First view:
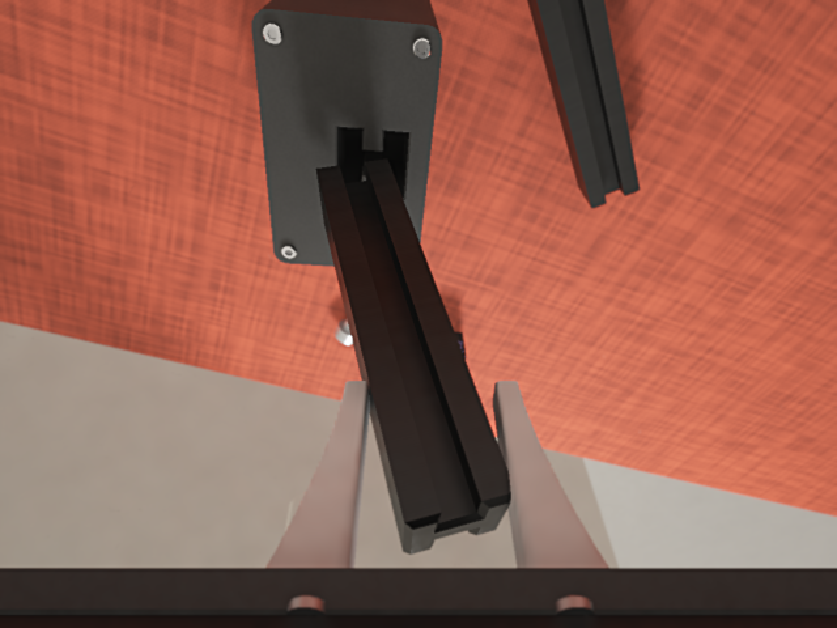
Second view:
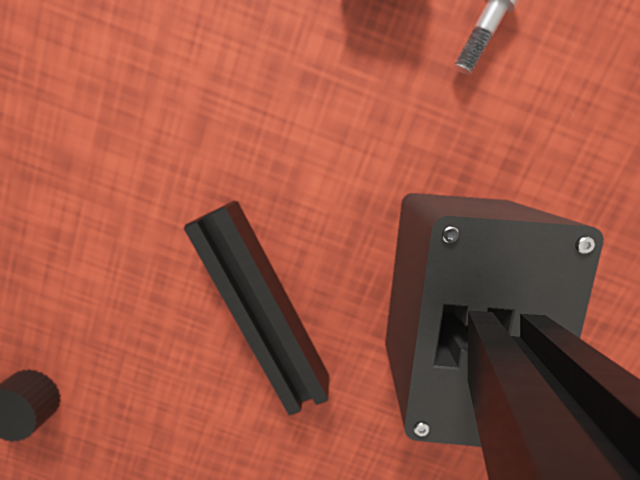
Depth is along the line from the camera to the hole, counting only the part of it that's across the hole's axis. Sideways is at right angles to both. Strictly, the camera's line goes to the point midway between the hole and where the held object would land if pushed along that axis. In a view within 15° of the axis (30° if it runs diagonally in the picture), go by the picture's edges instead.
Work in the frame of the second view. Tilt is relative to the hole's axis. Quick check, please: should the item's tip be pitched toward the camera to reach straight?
Yes
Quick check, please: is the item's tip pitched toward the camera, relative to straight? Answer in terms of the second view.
No
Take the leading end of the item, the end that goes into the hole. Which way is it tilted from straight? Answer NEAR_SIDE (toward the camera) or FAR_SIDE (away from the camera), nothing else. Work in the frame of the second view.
FAR_SIDE
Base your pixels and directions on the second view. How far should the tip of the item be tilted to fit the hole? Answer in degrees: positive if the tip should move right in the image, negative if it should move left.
-3°
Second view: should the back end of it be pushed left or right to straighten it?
right
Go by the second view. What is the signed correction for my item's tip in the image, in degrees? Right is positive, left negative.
-3°
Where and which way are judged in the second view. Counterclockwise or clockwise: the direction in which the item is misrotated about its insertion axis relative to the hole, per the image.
counterclockwise
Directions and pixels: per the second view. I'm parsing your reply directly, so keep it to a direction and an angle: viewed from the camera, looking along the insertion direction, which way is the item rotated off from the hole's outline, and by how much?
counterclockwise 5°
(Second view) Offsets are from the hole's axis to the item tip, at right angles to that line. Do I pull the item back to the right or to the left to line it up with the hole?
left
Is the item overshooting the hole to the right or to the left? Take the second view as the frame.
right
